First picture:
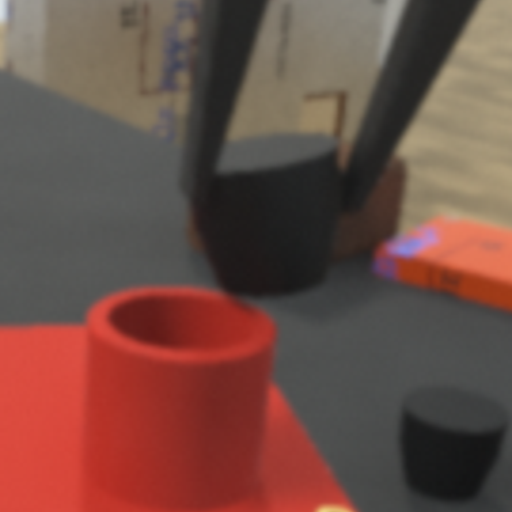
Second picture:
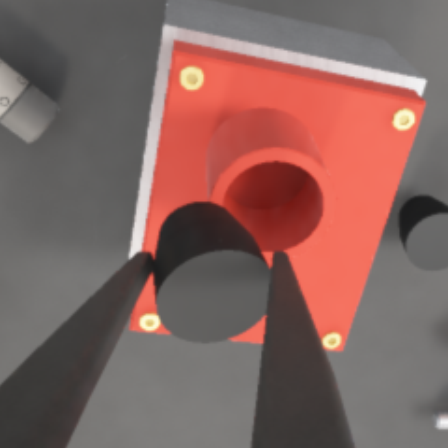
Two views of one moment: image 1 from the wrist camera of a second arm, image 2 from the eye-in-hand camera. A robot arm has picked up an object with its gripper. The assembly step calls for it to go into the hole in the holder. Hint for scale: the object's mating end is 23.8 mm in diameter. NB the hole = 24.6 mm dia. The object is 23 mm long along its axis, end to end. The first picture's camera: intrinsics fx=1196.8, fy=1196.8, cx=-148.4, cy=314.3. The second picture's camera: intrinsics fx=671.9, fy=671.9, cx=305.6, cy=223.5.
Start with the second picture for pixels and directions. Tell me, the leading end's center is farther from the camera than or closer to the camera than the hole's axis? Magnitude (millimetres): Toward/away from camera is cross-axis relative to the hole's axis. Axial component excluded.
Farther, 1.8 mm

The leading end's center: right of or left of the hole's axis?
Left

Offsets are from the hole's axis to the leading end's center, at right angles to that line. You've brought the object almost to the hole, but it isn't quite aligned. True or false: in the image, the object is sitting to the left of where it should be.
True

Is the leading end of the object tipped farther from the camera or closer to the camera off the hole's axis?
Closer

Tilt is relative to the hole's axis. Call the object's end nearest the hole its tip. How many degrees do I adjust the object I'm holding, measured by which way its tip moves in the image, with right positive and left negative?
8°

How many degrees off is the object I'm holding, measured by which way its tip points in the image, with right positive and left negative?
-8°
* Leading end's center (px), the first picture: x=273, y=280
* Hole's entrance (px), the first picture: x=180, y=320
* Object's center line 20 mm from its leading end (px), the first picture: x=260, y=168
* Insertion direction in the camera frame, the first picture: [0.03, 0.92, 0.39]
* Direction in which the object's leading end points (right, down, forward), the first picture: [0.21, 0.93, 0.29]
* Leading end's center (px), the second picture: x=197, y=233
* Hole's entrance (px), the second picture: x=273, y=208
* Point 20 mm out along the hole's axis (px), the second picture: x=284, y=251
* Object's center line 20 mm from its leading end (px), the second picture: x=214, y=289
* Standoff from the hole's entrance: 4.2 mm
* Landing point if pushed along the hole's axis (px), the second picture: x=197, y=225
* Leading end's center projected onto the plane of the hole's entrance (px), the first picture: x=270, y=302

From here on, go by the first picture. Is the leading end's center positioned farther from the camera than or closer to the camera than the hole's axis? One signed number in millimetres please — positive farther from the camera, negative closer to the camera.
+11.7

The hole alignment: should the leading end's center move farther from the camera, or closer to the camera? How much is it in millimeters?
Closer, 11.7 mm
